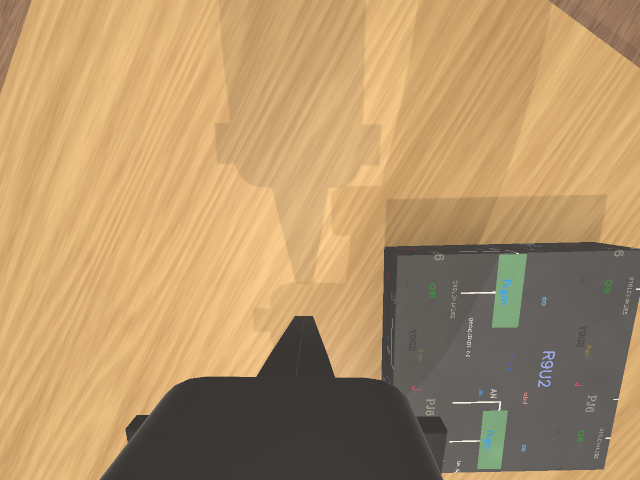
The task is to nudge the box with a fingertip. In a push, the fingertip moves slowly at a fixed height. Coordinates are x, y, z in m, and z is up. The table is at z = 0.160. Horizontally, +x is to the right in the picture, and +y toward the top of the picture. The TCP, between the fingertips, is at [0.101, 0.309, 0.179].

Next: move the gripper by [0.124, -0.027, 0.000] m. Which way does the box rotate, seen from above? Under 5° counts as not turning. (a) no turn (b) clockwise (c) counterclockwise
a
